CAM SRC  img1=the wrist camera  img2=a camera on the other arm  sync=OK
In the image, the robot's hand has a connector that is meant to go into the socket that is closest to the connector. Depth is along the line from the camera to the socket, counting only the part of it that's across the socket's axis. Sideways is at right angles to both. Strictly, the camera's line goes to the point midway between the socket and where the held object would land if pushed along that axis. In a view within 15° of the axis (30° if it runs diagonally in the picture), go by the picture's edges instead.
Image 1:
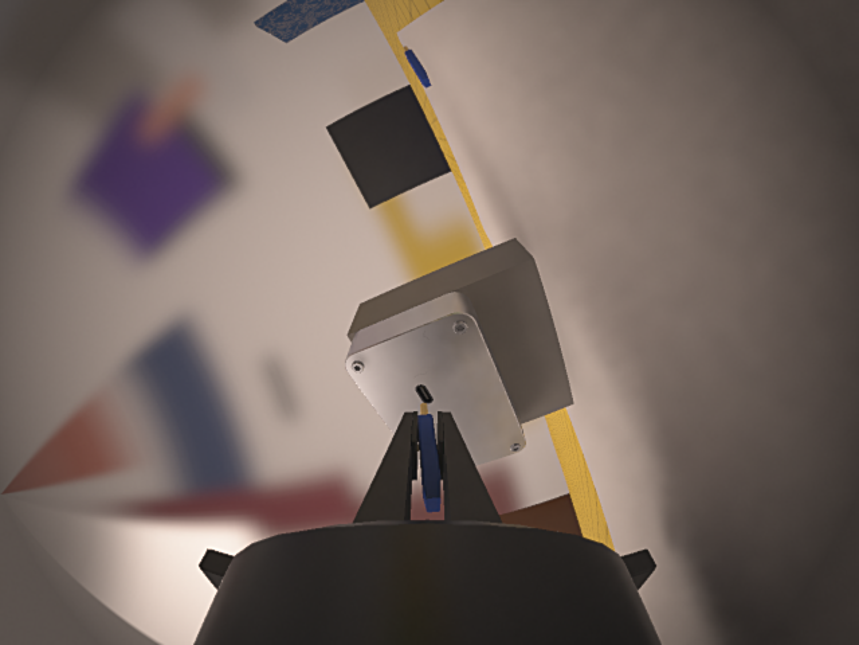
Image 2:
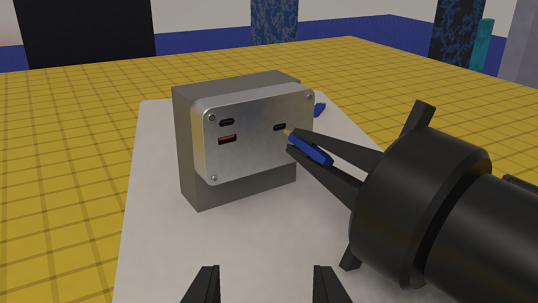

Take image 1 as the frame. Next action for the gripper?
Swing the connector's rear end 4.3° to the left, pivoting on its tip. Roll it 24.8° anticlockwise, as seen from its rear end. Then guide it straight in.
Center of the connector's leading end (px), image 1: (423, 410)
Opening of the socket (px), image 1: (424, 394)
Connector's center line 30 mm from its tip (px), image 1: (430, 477)
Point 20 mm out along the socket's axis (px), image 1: (423, 433)
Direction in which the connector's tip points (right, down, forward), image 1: [-0.08, -0.46, 0.89]
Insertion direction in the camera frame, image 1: [0.00, -0.48, 0.88]
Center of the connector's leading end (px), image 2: (288, 132)
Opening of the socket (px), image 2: (279, 126)
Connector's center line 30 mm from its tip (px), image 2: (317, 154)
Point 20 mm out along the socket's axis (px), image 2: (298, 138)
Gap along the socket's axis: 9.3 mm
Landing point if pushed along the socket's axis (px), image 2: (279, 126)
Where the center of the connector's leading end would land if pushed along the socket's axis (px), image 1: (424, 394)
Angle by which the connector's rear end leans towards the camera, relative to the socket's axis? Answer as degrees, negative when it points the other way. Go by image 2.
-2.5
